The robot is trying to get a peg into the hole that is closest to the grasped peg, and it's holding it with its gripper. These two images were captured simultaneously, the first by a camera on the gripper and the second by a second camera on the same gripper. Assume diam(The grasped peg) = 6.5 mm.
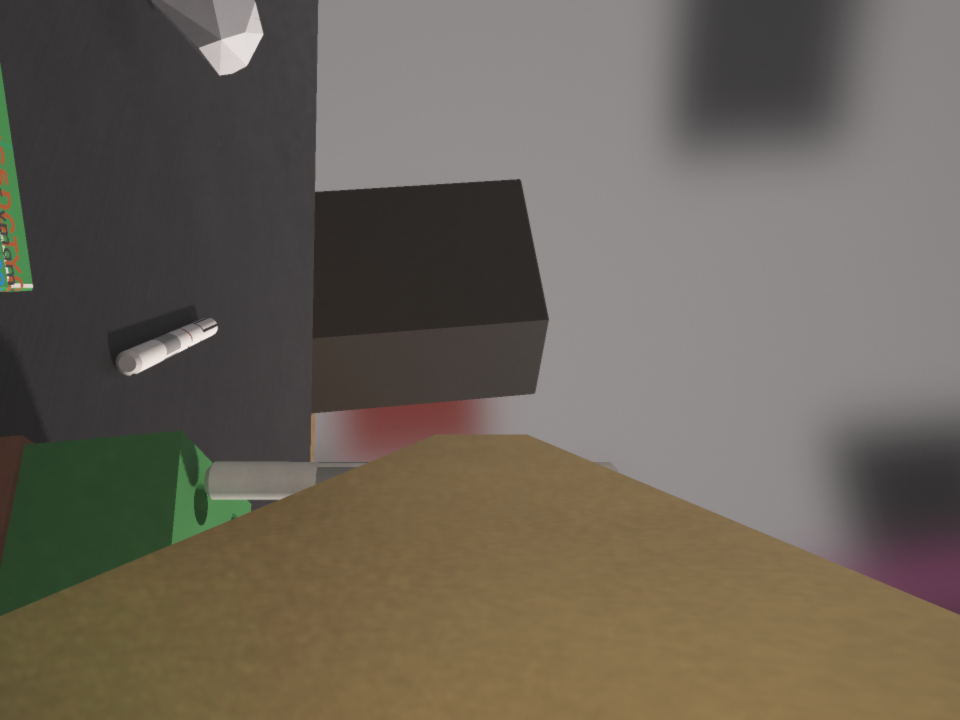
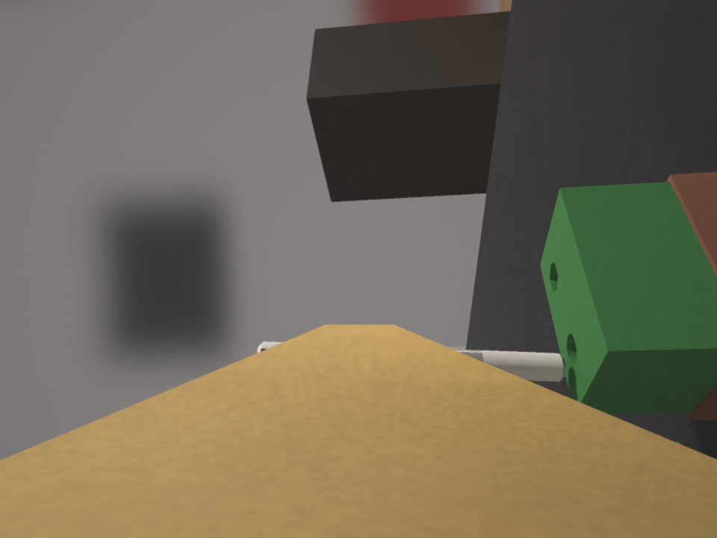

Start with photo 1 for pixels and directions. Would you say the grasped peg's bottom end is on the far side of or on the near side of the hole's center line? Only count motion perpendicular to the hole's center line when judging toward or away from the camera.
Near side

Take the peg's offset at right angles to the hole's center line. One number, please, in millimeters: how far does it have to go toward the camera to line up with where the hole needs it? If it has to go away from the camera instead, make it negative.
-1.8 mm

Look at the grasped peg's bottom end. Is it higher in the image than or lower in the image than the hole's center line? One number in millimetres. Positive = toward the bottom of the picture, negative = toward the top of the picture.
-3.9

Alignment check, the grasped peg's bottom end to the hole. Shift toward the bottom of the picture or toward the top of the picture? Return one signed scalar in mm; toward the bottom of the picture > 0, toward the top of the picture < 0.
+3.9

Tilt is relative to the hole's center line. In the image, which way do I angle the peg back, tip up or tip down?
Tip down

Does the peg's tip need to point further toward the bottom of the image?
Yes

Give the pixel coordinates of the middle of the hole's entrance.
(201,504)

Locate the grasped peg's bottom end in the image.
(208,480)

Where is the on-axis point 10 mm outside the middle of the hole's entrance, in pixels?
(259,498)

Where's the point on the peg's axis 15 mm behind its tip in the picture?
(296,480)

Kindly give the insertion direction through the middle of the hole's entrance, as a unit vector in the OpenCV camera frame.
[-0.99, 0.08, -0.08]

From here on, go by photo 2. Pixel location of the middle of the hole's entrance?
(571,349)

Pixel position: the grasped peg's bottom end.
(563,367)

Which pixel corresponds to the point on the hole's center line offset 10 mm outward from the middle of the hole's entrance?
(526,350)

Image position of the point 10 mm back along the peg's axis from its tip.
(519,365)

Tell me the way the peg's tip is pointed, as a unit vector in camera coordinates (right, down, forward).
[1.00, 0.03, -0.05]

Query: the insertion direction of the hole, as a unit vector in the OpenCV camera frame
[0.99, -0.04, -0.11]

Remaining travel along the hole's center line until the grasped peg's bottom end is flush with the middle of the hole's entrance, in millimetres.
1.9 mm

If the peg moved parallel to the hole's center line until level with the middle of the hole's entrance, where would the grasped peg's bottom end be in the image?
(571,367)

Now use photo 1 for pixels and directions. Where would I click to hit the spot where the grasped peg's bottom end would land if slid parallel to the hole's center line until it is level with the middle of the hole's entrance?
(196,481)

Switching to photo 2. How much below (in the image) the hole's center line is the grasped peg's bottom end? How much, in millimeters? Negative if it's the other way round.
+4.0

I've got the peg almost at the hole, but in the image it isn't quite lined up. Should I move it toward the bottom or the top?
top
